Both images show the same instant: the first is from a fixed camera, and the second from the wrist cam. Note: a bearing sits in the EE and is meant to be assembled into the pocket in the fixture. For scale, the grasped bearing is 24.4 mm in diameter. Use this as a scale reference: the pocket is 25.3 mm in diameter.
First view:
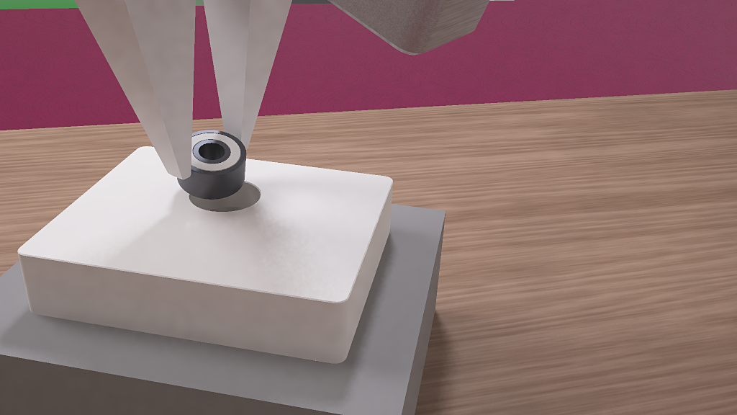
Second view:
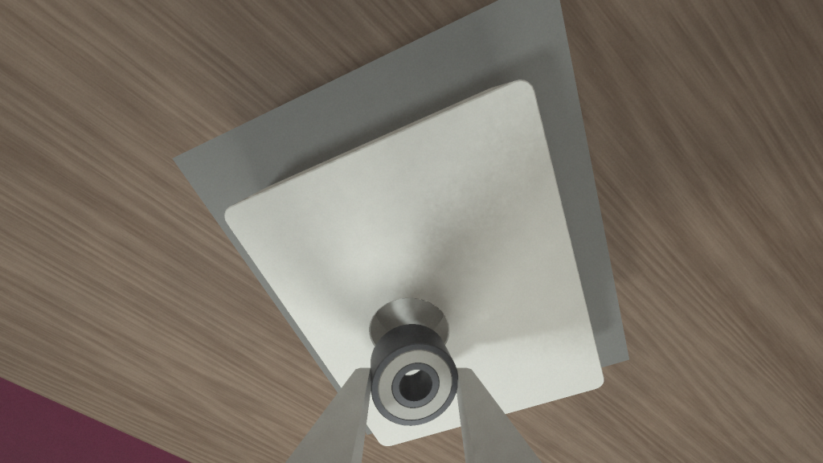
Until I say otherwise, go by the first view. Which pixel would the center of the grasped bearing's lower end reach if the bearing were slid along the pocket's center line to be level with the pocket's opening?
[212, 189]
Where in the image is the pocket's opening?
[225, 194]
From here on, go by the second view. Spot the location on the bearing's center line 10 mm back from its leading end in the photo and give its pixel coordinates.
[414, 381]
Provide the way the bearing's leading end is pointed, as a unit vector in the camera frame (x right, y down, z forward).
[-0.16, -0.12, 0.98]
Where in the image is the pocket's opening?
[409, 331]
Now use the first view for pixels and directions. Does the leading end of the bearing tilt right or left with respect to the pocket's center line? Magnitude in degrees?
left, 4°
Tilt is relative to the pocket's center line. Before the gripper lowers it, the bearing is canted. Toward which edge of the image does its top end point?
Right
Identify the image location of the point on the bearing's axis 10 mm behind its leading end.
[211, 155]
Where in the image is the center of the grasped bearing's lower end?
[211, 176]
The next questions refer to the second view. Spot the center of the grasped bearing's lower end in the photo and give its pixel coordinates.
[409, 361]
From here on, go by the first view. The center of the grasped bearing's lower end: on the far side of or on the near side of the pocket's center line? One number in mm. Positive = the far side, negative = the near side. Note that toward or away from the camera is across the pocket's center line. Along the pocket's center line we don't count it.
4.7
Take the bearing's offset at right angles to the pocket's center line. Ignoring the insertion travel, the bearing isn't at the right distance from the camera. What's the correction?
Bring it closer to the camera.
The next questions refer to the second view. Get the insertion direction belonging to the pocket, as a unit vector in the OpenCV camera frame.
[0.00, -0.37, 0.93]
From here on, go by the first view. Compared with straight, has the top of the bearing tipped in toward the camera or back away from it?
It has tipped 17 degrees in toward the camera.
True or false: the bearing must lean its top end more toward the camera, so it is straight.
False
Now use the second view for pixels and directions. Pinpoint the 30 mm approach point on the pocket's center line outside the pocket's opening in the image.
[407, 422]
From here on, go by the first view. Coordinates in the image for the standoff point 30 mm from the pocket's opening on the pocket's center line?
[221, 117]
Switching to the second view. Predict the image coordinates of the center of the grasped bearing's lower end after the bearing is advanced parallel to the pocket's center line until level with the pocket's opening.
[409, 347]
